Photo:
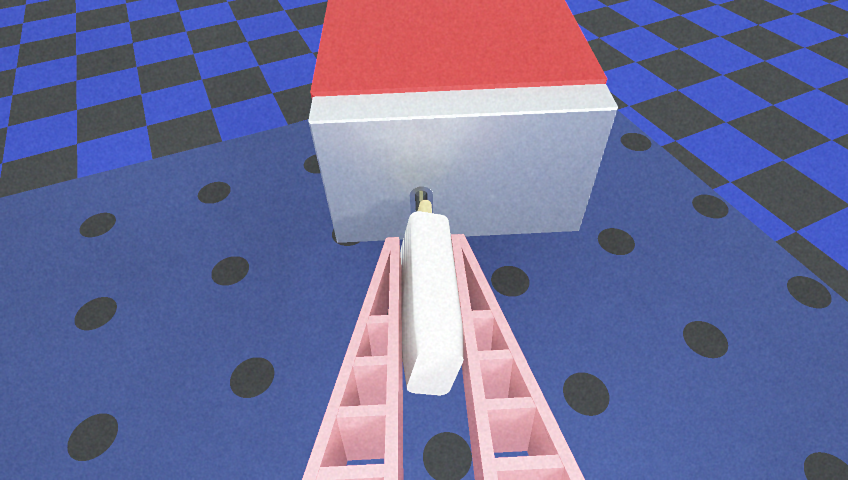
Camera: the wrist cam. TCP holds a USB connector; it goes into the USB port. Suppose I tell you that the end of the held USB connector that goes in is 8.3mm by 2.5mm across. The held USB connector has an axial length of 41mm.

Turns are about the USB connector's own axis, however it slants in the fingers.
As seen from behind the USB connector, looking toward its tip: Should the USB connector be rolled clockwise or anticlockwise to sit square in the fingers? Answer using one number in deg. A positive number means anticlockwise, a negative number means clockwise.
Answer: 15
